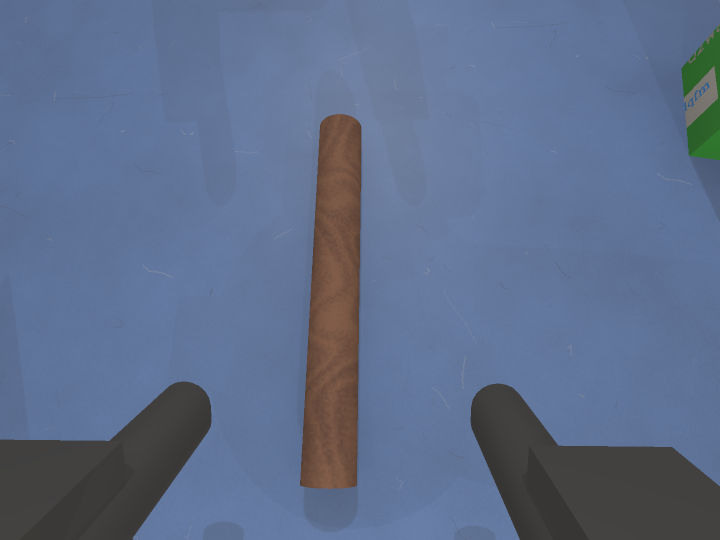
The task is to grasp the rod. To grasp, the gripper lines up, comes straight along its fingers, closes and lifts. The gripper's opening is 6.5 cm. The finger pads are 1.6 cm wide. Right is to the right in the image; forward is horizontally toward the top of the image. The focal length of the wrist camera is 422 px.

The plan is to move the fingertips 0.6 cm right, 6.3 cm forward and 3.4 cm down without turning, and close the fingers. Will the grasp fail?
No

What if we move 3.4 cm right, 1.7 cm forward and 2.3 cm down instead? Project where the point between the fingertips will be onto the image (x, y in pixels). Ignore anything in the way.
(455, 359)

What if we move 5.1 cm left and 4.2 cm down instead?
(201, 417)

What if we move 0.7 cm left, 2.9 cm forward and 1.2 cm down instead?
(322, 311)

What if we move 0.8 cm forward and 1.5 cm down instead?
(344, 384)
